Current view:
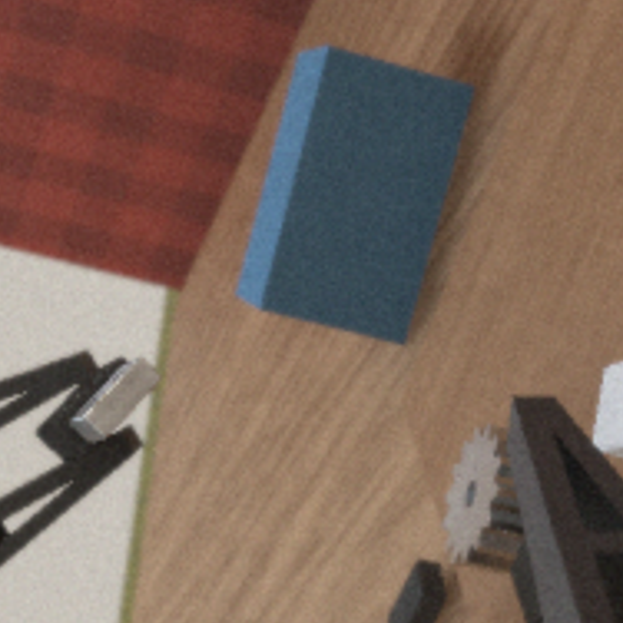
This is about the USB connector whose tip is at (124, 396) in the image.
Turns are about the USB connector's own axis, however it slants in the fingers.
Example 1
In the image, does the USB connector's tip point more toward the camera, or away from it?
Toward
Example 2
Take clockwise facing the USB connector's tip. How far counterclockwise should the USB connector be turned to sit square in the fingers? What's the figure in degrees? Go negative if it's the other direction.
-16
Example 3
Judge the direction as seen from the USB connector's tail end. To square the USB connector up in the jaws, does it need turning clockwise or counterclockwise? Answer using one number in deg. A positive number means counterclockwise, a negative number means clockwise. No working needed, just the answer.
16
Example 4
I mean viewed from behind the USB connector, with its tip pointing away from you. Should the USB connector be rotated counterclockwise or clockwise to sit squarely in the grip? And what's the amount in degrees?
16° counterclockwise
